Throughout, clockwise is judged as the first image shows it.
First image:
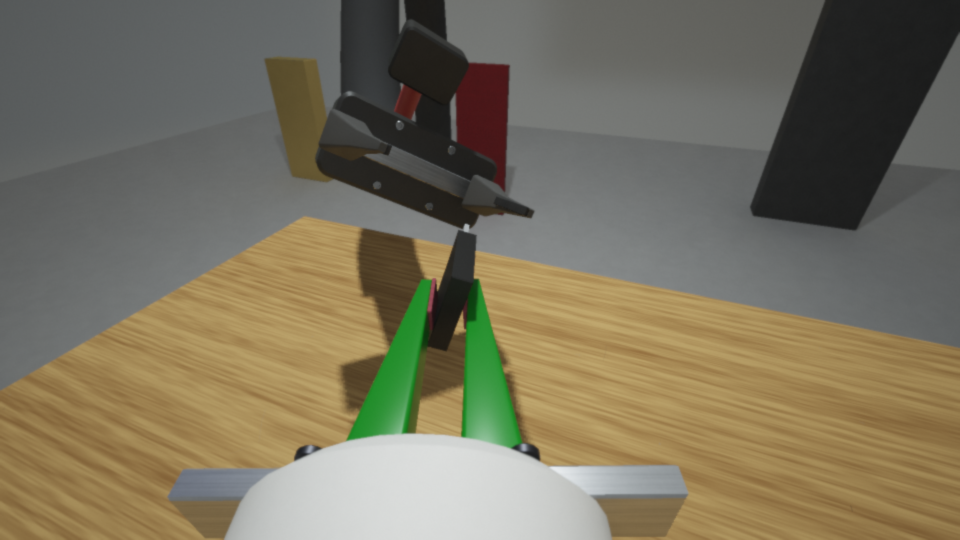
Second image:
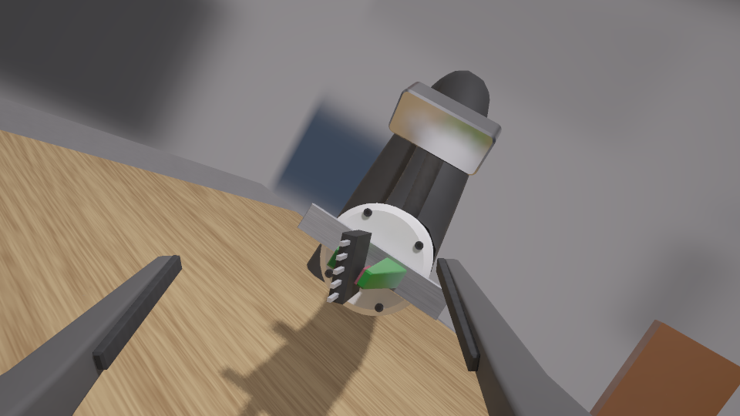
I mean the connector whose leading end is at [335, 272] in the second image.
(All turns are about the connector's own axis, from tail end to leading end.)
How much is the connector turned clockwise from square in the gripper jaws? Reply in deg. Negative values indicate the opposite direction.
19
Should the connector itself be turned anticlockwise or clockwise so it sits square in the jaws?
anticlockwise
